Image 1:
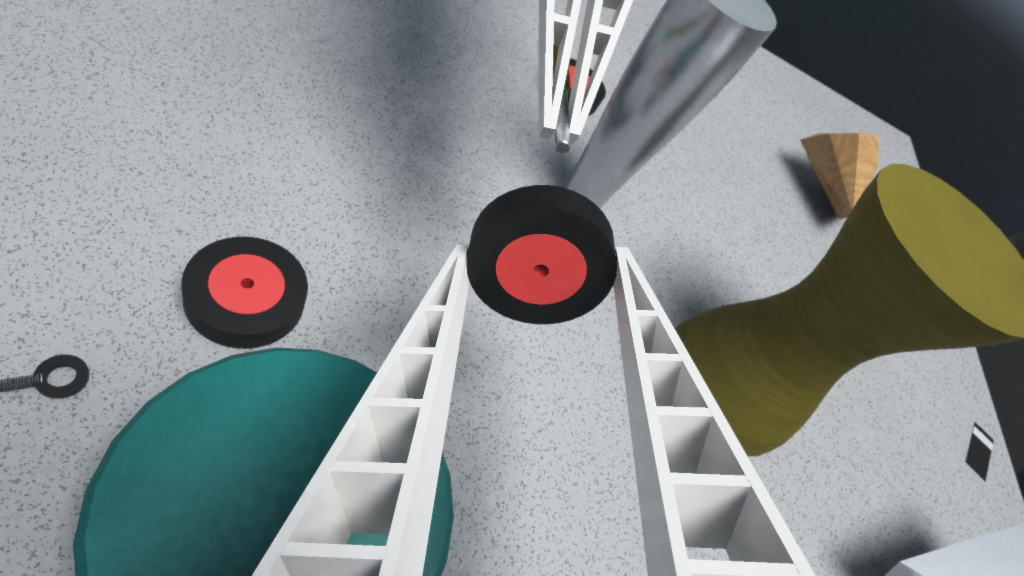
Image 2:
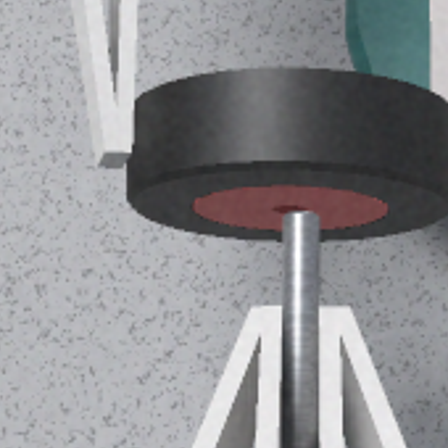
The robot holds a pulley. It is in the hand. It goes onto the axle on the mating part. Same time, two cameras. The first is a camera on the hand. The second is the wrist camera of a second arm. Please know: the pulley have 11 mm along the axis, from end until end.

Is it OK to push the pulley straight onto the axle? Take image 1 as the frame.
No. Shift the pulley 5.5 mm right and 25.9 mm closer to the camera. Then slide it straight on.
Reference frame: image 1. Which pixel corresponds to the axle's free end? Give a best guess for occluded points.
[562, 147]
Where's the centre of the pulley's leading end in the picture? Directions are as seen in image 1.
[541, 245]
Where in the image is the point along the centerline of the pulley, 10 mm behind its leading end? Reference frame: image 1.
[541, 268]
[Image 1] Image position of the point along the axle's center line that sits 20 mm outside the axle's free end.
[563, 189]
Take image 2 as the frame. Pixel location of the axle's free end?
[301, 214]
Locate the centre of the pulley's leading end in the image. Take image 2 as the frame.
[290, 209]
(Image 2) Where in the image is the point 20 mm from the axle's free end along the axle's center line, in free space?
[303, 25]
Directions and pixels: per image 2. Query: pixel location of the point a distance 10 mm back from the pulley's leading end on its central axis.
[291, 128]
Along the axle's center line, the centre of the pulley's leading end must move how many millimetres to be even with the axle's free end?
6.7 mm
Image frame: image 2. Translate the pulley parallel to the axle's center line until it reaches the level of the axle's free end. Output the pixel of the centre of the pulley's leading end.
[289, 264]
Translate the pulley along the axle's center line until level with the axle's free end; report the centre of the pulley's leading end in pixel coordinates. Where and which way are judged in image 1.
[542, 231]
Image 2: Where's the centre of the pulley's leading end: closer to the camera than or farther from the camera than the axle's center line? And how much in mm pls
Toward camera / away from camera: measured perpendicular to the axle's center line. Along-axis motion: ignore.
farther, 26.5 mm
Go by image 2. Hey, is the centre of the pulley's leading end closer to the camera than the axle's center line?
no
